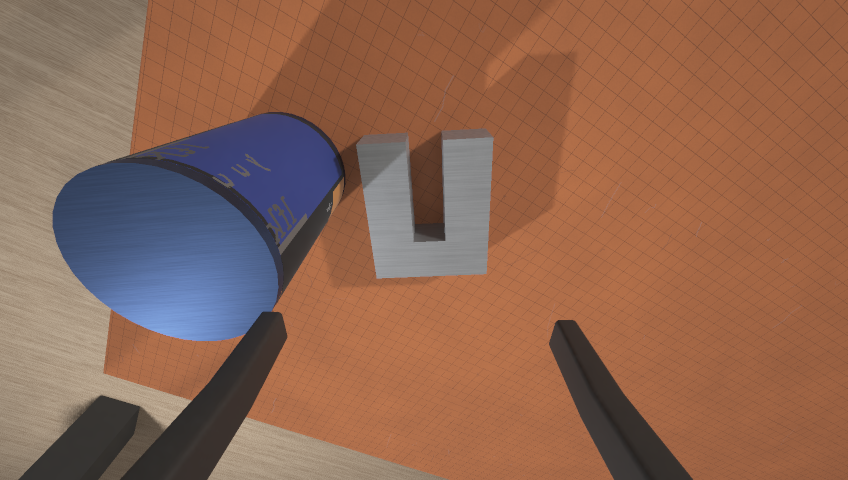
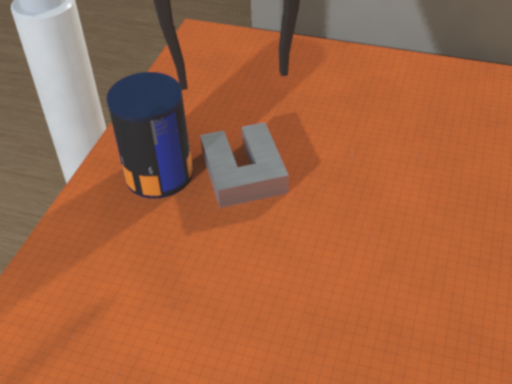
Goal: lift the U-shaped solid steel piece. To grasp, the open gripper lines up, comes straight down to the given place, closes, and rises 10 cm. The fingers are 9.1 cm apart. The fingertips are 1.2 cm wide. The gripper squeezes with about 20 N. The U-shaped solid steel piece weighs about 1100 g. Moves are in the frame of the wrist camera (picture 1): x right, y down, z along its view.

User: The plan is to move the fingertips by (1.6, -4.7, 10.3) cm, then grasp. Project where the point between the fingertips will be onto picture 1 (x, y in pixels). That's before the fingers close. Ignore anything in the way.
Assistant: (445, 214)

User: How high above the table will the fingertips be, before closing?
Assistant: 1.0 cm

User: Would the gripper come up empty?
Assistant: Yes.

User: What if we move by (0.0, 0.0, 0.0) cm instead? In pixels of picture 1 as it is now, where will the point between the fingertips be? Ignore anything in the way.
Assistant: (418, 329)

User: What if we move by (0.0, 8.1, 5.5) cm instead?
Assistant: (420, 458)

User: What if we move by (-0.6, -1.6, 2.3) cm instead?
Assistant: (406, 274)

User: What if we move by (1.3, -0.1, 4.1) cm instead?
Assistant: (448, 302)
